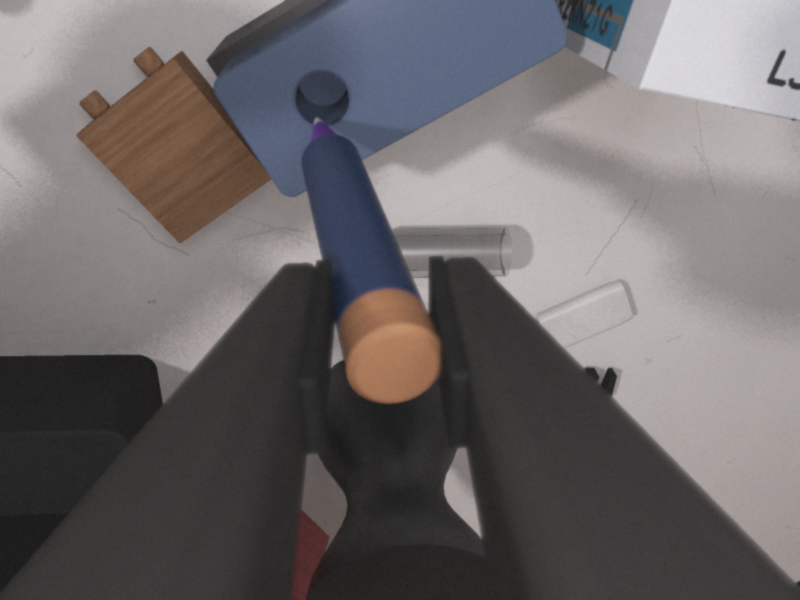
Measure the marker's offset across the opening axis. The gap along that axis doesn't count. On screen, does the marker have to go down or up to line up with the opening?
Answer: Up

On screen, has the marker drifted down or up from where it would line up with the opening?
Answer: Down

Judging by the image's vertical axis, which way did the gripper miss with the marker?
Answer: Down

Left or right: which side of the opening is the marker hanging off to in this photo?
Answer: left

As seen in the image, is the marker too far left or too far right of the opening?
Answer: Too far left

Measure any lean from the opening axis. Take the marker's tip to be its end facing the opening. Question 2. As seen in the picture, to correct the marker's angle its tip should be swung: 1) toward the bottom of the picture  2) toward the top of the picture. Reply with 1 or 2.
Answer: 1

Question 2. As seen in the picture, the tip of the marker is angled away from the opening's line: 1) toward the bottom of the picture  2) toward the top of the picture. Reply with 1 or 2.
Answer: 2

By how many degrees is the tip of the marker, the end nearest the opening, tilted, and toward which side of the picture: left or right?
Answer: 6° to the left

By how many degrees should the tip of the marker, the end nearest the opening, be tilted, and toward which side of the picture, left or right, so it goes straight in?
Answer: 6° to the right
